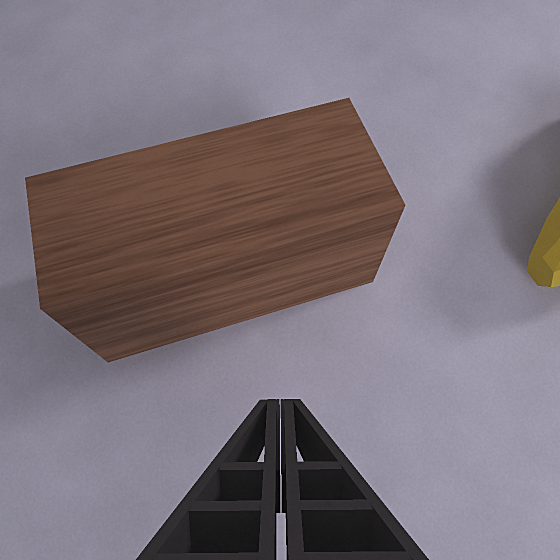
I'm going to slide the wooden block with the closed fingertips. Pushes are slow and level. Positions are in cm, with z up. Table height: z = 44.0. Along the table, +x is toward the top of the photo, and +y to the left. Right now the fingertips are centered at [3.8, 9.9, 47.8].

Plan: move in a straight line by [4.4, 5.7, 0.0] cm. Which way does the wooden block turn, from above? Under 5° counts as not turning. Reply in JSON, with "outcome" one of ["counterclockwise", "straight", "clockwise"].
{"outcome": "clockwise"}

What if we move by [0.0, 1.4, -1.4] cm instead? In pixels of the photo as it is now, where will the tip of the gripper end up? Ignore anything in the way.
[224, 426]
